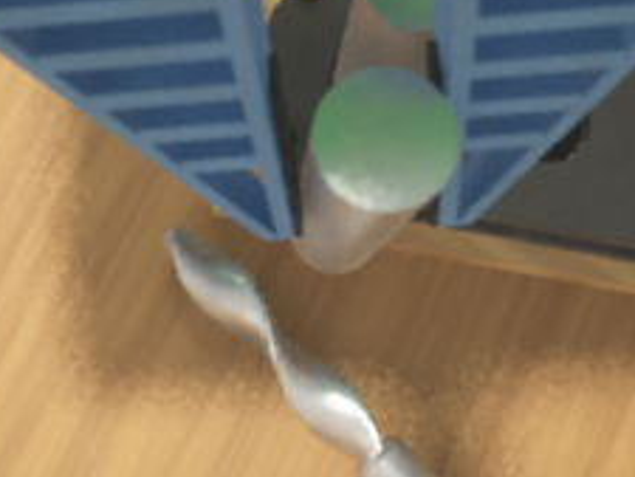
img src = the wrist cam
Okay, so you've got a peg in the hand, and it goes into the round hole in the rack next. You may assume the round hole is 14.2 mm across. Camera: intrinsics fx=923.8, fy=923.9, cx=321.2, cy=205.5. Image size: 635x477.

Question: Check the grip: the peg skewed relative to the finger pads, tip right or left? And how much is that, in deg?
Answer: left, 7°
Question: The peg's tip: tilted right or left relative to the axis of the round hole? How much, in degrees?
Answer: 0°
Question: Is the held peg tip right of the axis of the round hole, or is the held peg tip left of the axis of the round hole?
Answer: left
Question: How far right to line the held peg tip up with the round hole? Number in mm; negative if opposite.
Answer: 33.8
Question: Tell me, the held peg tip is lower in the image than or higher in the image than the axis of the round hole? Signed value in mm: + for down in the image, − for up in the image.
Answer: 19.0
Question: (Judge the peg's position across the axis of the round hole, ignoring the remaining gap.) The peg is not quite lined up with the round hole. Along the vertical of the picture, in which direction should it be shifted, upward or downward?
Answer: Upward
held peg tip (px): x=334, y=229
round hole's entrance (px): x=546, y=118
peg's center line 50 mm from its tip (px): x=381, y=146
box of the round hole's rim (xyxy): [501, 74, 590, 162]
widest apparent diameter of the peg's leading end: 90 px
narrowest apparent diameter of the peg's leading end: 88 px
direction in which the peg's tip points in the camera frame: [-0.07, 0.17, 0.98]
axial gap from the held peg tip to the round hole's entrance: 7.7 mm
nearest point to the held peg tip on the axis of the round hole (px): x=562, y=104
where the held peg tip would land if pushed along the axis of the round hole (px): x=330, y=236
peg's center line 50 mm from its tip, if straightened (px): x=381, y=146
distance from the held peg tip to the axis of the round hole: 38.7 mm
